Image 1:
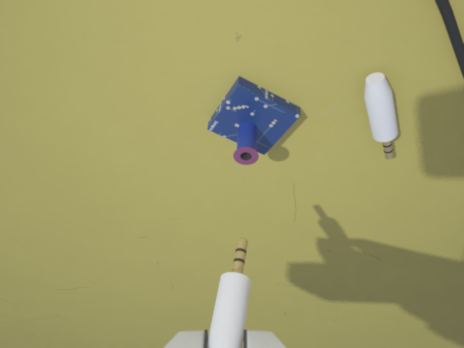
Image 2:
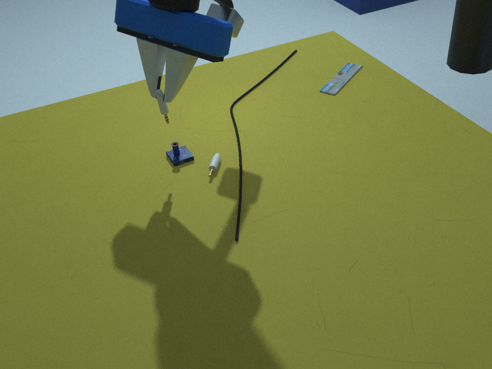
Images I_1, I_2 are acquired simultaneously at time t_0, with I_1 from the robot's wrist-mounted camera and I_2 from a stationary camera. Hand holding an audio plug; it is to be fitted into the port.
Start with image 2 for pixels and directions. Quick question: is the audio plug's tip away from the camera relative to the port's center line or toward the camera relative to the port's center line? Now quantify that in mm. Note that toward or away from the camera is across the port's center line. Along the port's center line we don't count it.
Toward, 4.2 mm
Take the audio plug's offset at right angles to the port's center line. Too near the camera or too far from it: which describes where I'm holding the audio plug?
Too near the camera.
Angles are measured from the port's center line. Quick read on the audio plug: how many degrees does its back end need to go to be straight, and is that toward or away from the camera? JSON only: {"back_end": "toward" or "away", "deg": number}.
{"back_end": "toward", "deg": 4}
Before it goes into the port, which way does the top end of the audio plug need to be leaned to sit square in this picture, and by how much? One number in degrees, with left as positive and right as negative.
-5°
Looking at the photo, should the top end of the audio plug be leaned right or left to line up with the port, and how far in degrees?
Right, 5°
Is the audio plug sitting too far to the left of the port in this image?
Yes
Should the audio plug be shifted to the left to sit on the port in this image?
No
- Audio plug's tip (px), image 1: (242, 239)
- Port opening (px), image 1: (245, 156)
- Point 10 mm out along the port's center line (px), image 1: (244, 176)
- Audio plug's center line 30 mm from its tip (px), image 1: (226, 334)
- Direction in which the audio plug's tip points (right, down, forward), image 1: [0.17, -0.75, 0.64]
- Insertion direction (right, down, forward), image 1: [0.06, -0.75, 0.66]
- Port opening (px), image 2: (175, 144)
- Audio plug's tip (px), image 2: (167, 123)
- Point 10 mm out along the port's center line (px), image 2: (173, 136)
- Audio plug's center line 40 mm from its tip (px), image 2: (159, 91)
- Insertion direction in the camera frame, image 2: [0.07, 0.78, 0.62]
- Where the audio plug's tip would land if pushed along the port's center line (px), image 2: (172, 146)
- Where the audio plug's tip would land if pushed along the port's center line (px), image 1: (246, 166)
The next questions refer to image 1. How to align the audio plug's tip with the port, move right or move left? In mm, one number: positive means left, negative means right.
0.5
